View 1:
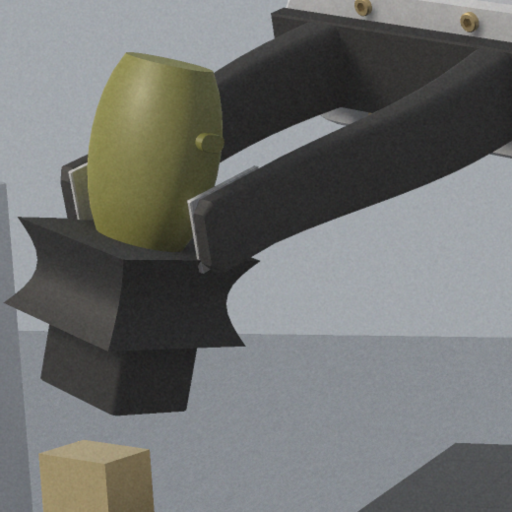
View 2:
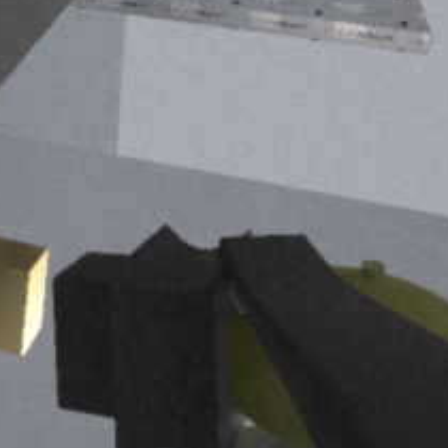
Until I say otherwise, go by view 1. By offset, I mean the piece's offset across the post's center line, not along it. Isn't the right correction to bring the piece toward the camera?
Yes
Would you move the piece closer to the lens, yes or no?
Yes
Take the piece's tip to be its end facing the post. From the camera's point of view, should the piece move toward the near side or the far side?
Toward the near side.
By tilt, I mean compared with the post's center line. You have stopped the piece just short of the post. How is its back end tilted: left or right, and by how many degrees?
Right, 13°
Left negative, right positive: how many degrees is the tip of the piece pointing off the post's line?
-13°
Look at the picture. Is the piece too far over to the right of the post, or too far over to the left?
right
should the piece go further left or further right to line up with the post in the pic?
further left
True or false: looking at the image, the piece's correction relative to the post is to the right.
False
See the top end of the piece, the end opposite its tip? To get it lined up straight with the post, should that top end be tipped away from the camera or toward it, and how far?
Away from the camera, 4 degrees.
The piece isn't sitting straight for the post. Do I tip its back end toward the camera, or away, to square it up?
Away
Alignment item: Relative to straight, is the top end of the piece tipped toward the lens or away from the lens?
The top end is tipped 4° toward the lens.
